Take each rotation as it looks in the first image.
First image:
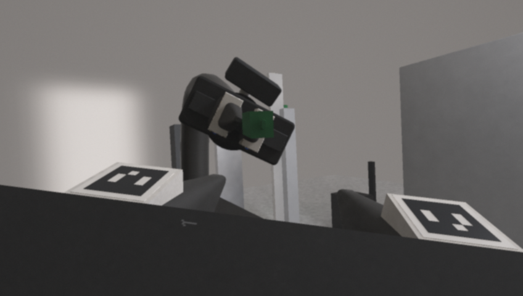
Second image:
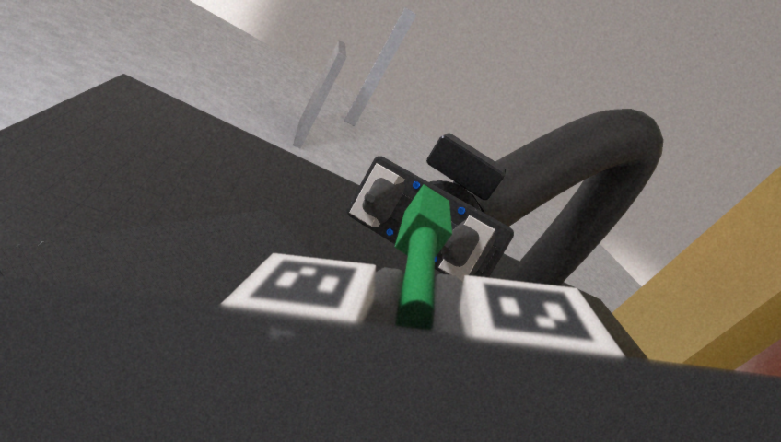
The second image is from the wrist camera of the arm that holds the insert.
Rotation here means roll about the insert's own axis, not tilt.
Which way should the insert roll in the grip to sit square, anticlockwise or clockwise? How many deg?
28° clockwise
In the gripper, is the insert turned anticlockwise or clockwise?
anticlockwise
